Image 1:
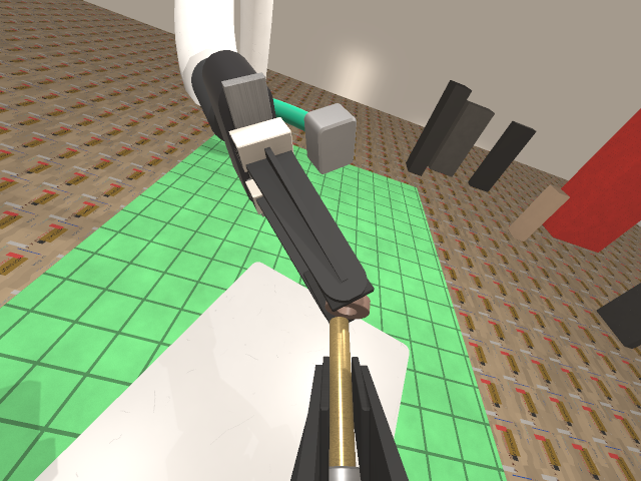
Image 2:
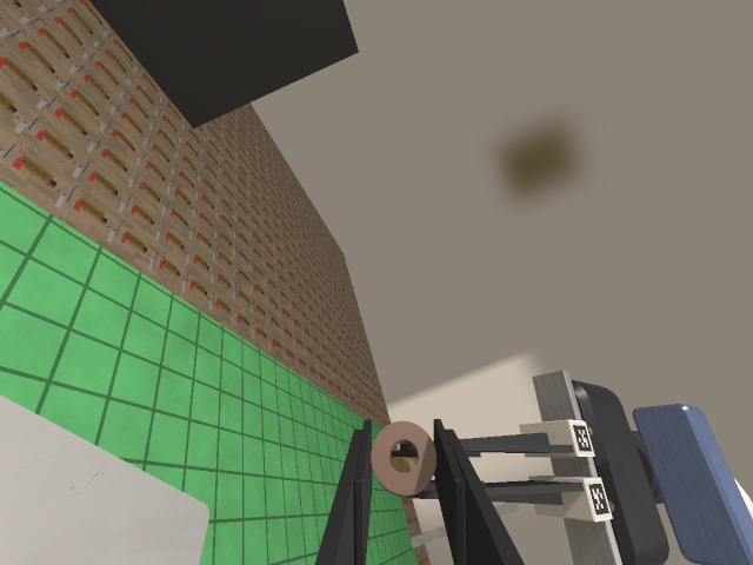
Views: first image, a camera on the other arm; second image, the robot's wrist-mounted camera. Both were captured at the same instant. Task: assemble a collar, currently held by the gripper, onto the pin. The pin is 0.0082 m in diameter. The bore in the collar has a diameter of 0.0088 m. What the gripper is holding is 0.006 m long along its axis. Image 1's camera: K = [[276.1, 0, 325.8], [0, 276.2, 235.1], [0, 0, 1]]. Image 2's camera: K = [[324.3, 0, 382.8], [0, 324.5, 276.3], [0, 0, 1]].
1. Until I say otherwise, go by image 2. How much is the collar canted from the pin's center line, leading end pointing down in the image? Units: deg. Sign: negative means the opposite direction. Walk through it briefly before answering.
Leading end at x=403, y=459
10 mm back along its center line: x=404, y=452
If it were straight, that would be at x=398, y=458
The difference has a component of 6.2 px up in the image
At about 4.0 px/mm, that's 6.2 / 4.0 = 1.6 mm
Its back end leans asin(1.6 / 10) = 9° that way, so its leading end points down in the image
Final answer: 9
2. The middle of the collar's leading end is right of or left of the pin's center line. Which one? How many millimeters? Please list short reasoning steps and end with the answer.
Leading end at x=403, y=459, pin at x=396, y=471
Gap along the axis ≈ 3.6 mm
Pushed straight on, it lands at x=404, y=459
Its miss has a component of 8.0 px right
Scale that way ≈ 3.11 px/mm
Offset = 8.0 / 3.11 = 2.6 mm
Final answer: right, 2.6 mm
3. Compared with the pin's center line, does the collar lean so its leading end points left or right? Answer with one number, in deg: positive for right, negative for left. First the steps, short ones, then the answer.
Leading end at x=403, y=459
10 mm back along its center line: x=404, y=452
If it were straight, that would be at x=398, y=458
The difference has a component of 5.6 px right
At about 3.47 px/mm, that's 5.6 / 3.47 = 1.6 mm
Its back end leans asin(1.6 / 10) = 9° that way, so its leading end points left
Final answer: -9
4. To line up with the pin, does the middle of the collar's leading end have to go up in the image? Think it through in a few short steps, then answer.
Leading end at x=403, y=459, pin at x=396, y=471
Gap along the axis ≈ 3.6 mm
Pushed straight on, it lands at x=404, y=459
Its miss has a component of 12.2 px up in the image
Scale that way ≈ 3.63 px/mm
Offset = 12.2 / 3.63 = 3.4 mm
Final answer: no
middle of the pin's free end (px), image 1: x=339, y=321
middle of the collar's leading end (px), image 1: x=346, y=311
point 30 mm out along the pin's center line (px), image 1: x=337, y=267
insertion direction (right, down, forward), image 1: [-0.01, 0.70, -0.72]
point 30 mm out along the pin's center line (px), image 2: x=378, y=474
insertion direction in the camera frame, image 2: [0.19, 0.48, 0.86]
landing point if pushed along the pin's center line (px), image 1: x=347, y=318
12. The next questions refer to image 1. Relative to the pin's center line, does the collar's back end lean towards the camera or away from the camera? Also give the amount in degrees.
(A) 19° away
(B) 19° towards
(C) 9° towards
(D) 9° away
C
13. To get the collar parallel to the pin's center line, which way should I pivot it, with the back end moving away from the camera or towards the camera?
away
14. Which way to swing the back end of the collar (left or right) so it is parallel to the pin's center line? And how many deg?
left, 9°
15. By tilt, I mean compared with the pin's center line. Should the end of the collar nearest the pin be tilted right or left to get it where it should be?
right
